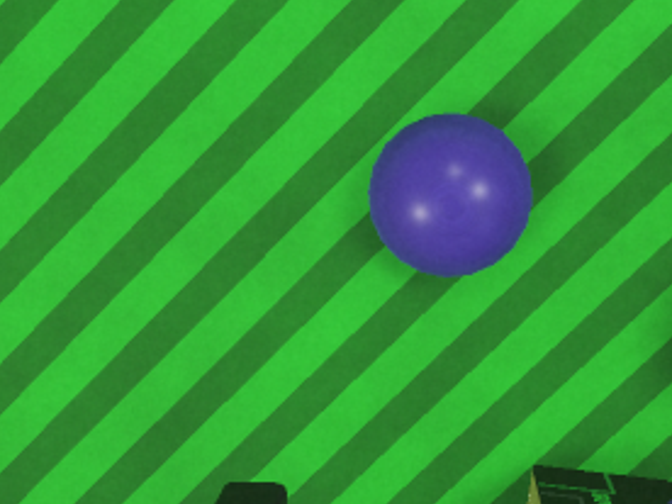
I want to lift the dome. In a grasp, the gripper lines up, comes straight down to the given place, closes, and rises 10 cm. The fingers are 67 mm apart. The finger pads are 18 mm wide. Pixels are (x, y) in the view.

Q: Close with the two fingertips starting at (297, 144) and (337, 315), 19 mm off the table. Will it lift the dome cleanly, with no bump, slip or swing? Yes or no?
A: No
